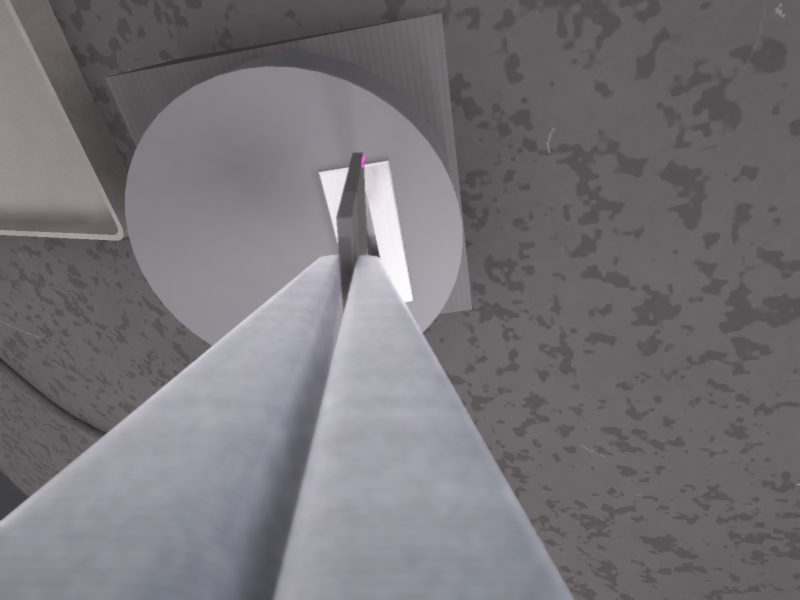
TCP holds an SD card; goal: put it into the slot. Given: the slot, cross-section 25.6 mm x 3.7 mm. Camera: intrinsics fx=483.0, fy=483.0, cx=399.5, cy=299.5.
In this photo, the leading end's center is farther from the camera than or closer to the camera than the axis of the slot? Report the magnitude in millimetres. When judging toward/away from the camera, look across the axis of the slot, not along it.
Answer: 15.0 mm closer
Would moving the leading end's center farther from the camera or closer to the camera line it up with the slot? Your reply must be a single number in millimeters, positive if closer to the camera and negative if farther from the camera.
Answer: -15.0
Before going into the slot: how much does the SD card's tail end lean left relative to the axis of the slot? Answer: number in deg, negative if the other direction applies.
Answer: -1
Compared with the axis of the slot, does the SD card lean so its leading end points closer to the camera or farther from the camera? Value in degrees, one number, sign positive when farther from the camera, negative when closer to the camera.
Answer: 0
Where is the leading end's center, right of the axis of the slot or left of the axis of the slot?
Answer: Left
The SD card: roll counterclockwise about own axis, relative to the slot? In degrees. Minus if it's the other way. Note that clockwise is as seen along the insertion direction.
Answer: -9
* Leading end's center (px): (360, 211)
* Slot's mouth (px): (369, 242)
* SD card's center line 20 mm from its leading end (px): (354, 256)
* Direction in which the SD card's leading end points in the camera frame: [-0.01, -0.53, 0.84]
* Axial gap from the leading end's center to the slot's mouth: 17.6 mm
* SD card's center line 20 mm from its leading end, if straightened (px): (352, 256)
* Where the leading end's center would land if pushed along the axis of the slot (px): (366, 182)
